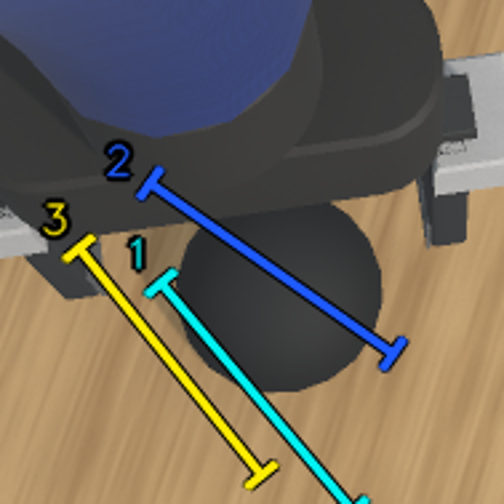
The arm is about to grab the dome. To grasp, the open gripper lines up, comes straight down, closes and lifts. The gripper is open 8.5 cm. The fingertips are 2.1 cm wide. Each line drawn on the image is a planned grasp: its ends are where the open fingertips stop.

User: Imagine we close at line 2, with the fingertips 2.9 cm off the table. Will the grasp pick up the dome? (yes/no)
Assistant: no
